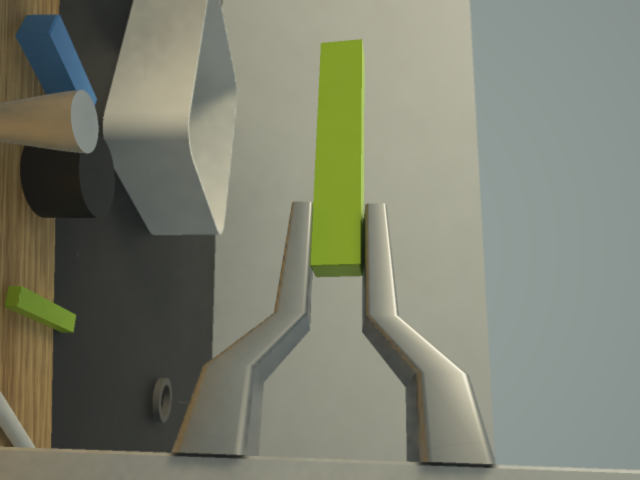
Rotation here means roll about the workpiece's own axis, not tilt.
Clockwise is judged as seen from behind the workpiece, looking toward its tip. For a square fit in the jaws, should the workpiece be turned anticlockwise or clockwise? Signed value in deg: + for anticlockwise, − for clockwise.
-8

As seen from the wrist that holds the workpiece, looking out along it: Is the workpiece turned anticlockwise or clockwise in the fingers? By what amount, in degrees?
8 deg anticlockwise

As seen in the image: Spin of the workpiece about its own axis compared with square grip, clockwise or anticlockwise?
anticlockwise

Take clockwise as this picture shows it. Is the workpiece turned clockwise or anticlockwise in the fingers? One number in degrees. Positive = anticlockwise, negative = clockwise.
8
